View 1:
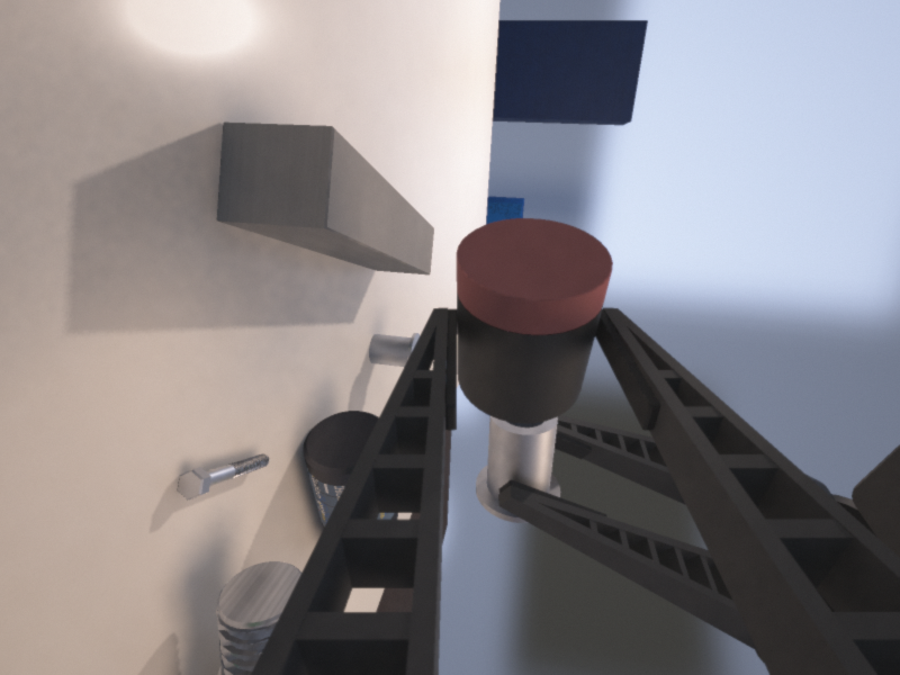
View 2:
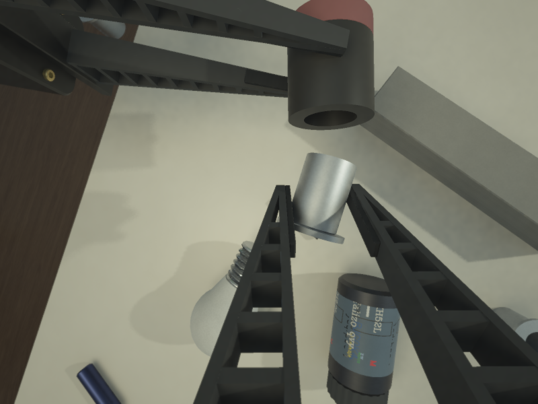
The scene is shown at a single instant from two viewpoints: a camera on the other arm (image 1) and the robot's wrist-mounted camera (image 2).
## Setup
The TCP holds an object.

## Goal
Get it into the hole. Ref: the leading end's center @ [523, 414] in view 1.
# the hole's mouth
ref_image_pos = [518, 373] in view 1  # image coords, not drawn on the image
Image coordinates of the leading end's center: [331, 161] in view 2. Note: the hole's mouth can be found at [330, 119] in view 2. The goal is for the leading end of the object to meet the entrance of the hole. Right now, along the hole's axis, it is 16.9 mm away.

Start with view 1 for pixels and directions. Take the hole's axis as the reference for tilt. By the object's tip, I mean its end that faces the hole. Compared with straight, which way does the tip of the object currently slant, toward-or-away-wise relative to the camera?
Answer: Away from the camera

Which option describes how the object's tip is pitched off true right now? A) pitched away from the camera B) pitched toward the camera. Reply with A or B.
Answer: A

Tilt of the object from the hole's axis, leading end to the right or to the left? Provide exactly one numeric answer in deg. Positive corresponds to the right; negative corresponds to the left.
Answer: -3

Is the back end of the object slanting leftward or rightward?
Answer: It slants rightward.

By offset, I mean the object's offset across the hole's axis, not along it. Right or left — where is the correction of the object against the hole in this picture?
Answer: Left

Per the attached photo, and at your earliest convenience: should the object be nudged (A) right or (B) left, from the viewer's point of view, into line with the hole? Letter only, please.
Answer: B

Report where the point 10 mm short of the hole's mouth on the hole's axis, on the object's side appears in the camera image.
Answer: [515, 398]

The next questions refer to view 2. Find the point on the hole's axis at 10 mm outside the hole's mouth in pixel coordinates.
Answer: [330, 144]

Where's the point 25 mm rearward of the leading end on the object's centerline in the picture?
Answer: [311, 224]

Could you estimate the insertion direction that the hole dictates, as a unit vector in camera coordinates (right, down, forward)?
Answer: [-0.01, -1.00, 0.01]

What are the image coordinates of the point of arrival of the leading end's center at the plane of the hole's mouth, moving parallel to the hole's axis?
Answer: [330, 116]

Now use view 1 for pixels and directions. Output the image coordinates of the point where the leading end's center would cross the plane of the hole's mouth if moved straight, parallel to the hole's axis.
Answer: [529, 374]
